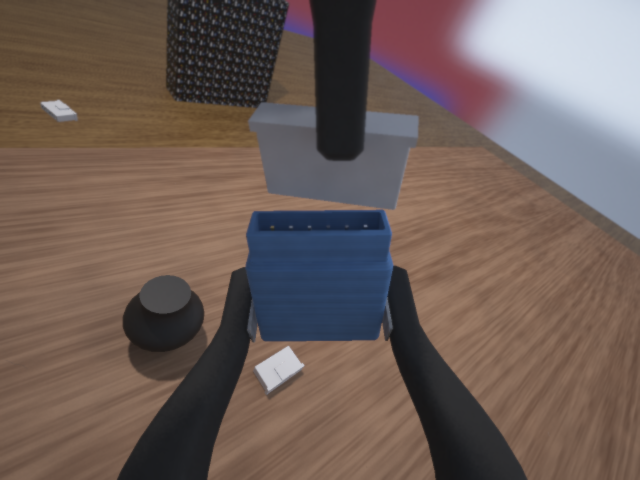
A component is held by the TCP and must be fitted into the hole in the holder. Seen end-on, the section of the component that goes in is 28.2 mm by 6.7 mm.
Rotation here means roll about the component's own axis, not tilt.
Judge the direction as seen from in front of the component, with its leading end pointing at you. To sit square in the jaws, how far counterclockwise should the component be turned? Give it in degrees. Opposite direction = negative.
-6

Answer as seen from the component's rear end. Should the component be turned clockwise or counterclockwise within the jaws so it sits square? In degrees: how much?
6° counterclockwise

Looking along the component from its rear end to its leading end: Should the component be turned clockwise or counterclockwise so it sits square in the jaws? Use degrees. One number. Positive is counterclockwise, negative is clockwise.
+6
